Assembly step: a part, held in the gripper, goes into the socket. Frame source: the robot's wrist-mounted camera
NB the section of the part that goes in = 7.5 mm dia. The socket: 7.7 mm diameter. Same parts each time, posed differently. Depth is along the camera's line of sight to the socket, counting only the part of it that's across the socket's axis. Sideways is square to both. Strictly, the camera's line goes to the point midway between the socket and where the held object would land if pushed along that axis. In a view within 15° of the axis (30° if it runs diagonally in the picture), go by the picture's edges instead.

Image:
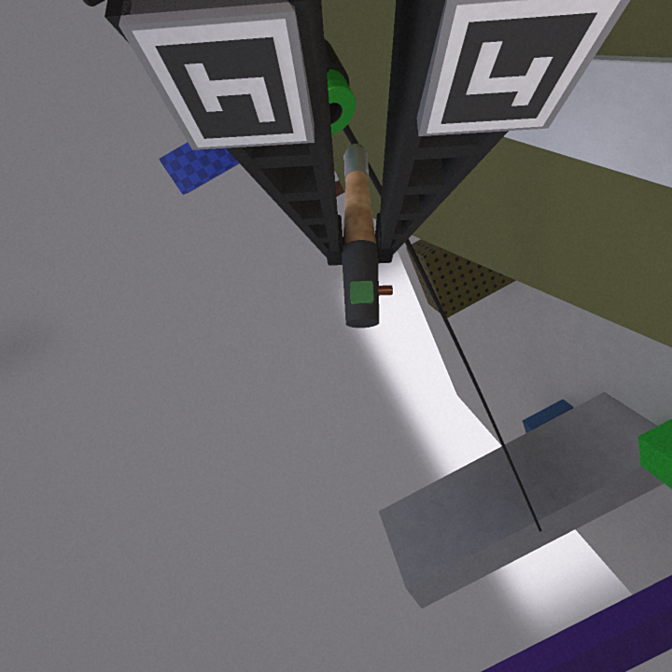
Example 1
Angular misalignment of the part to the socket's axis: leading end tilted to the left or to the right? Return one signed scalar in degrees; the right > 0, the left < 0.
21
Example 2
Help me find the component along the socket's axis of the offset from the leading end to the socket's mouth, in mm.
21.5 mm

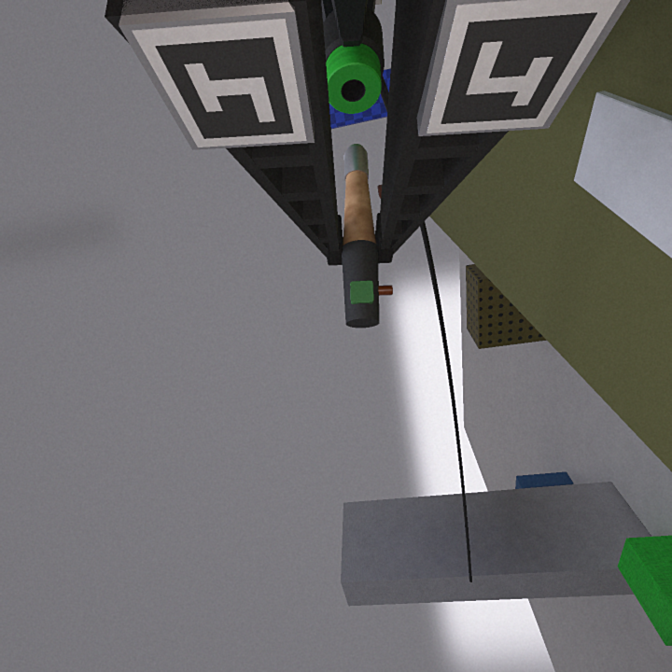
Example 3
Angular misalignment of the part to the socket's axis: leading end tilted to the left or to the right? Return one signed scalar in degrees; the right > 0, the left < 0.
0
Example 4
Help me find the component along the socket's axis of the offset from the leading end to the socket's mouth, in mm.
23.5 mm

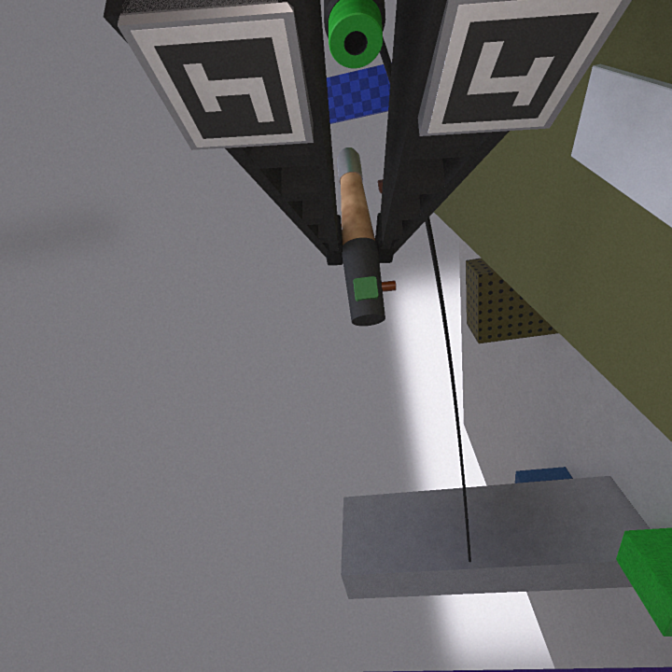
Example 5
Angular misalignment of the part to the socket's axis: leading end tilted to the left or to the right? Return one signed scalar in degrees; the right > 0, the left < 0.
-4
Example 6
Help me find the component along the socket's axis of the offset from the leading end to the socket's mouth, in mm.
43.9 mm

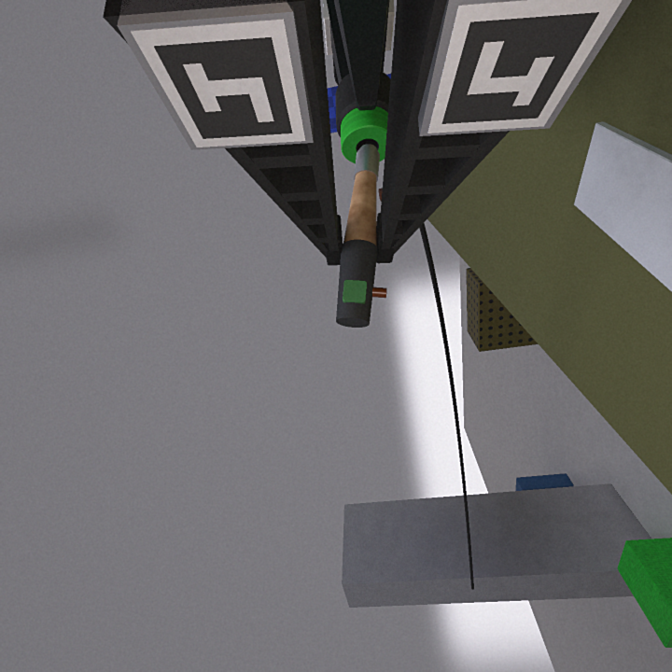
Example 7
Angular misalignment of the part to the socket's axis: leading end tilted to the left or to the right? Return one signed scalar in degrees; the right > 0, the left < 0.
7
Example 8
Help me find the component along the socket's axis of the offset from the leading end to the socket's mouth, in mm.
11.4 mm
